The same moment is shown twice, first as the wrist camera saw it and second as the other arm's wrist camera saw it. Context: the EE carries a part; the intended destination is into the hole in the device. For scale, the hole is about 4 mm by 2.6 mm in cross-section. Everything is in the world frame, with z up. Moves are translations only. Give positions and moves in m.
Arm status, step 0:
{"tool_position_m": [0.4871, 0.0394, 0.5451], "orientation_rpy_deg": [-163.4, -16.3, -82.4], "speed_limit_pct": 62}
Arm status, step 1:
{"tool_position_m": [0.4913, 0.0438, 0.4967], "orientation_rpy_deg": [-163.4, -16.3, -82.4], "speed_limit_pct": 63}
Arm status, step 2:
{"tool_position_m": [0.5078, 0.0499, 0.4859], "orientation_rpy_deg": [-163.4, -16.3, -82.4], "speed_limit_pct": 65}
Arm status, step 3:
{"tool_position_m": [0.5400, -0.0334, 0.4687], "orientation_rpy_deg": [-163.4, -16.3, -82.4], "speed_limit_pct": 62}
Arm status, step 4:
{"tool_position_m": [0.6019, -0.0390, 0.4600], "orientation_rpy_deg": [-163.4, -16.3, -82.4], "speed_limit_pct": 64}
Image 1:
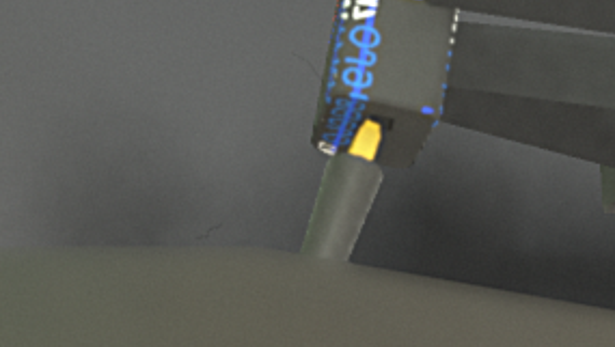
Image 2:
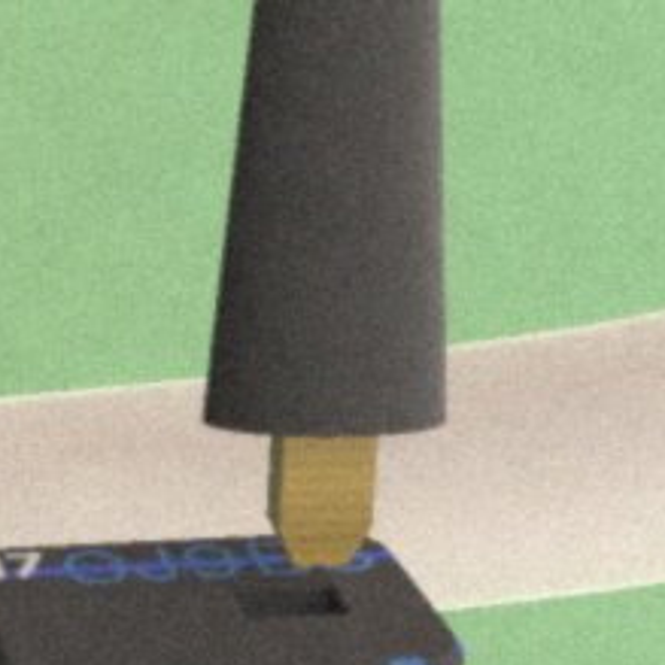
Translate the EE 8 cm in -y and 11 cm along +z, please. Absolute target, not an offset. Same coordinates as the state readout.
[0.6019, -0.1190, 0.5700]
